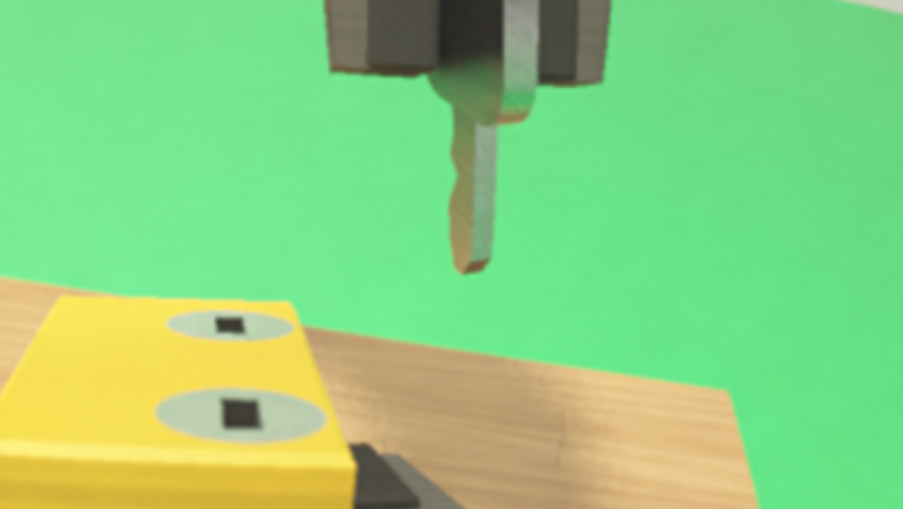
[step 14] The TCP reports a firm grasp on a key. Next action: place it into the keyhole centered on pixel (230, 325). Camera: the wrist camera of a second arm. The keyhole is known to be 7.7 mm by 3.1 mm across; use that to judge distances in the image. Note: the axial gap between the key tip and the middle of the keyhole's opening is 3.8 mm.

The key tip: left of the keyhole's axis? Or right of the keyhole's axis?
Right

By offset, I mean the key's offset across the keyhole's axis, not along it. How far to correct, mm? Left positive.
26.1 mm

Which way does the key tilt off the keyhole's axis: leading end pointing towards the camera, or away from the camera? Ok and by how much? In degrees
15° away

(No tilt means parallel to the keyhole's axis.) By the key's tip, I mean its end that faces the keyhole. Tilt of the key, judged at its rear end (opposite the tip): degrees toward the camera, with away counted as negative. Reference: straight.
15°

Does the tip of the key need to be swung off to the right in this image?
No.

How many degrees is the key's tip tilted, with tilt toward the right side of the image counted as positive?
2°

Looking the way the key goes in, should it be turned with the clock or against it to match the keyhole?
With it

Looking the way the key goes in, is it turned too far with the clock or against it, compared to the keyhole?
Against it

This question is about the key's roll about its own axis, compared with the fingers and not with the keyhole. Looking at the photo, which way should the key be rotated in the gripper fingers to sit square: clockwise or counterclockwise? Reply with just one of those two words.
clockwise

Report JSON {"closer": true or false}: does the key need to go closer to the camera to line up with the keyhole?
{"closer": true}

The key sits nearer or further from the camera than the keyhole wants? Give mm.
Further, 19.6 mm.
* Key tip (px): (467, 270)
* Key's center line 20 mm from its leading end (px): (473, 106)
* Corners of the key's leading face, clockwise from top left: (453, 267), (474, 264), (482, 272), (461, 275)
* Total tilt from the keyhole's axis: 15°
